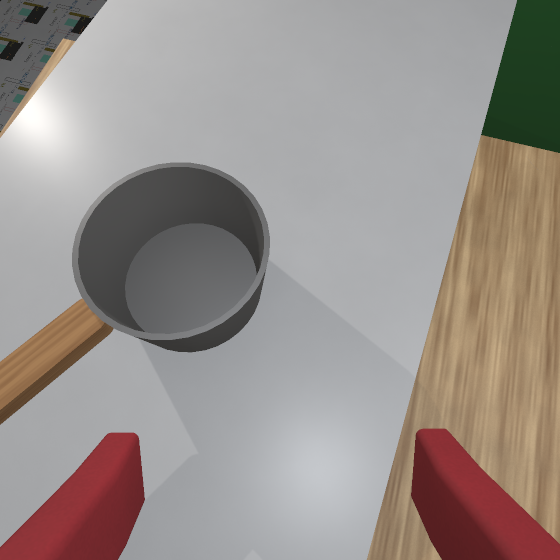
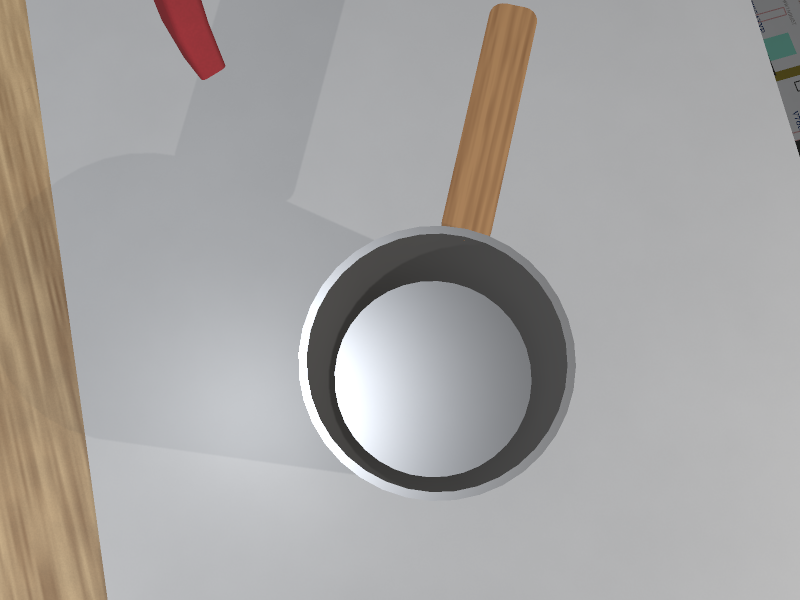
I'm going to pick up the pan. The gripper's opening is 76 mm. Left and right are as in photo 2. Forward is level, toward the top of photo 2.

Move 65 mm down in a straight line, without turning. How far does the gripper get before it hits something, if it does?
All the way
